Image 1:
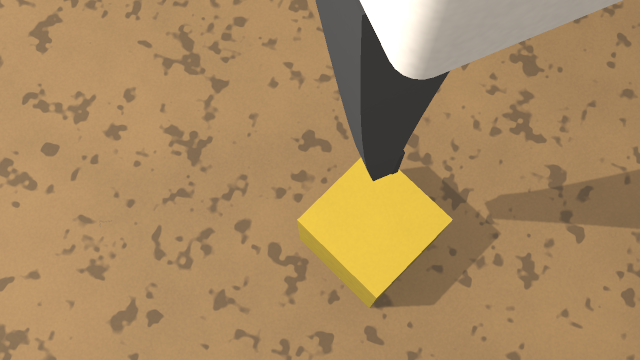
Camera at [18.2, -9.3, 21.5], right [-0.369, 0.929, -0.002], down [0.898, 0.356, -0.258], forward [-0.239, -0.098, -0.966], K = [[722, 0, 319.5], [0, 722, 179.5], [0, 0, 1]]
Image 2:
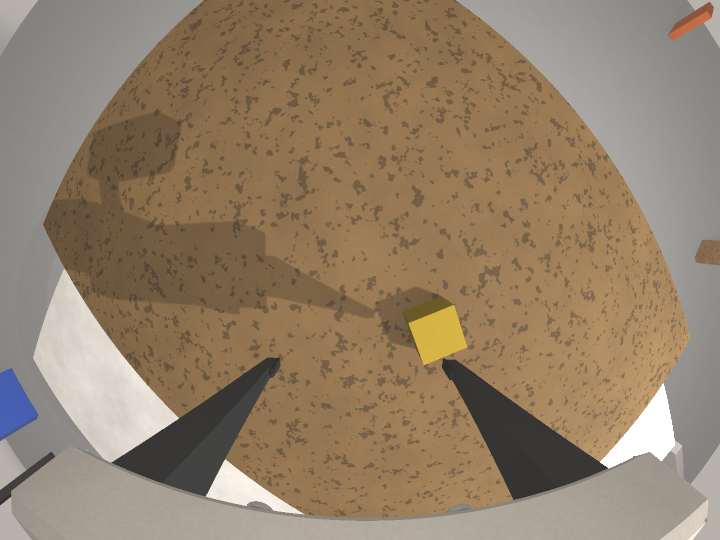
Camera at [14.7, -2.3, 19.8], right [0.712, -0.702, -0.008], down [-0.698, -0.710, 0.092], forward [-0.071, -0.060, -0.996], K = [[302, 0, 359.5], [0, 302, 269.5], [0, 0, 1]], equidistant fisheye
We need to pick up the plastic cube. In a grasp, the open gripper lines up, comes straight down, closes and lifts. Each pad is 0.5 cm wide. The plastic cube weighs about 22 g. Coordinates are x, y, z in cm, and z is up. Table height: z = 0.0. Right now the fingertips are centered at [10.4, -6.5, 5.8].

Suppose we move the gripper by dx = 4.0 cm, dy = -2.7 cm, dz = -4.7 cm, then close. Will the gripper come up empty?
No.
